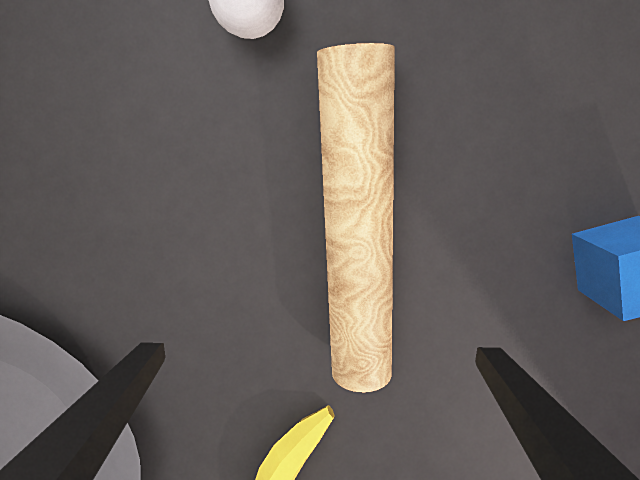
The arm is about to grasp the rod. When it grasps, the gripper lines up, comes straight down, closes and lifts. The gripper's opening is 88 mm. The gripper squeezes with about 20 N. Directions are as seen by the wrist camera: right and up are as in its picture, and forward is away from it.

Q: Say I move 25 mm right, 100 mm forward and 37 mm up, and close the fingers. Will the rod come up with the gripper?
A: No

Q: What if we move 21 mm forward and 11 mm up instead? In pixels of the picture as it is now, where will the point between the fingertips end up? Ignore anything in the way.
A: [320, 302]

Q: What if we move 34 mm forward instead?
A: [320, 325]

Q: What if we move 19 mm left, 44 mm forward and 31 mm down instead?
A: [272, 398]

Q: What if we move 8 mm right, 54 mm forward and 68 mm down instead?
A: [339, 476]

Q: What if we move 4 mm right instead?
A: [333, 352]

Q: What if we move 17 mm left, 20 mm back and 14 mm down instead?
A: [244, 436]

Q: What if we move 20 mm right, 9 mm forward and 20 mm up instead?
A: [387, 278]
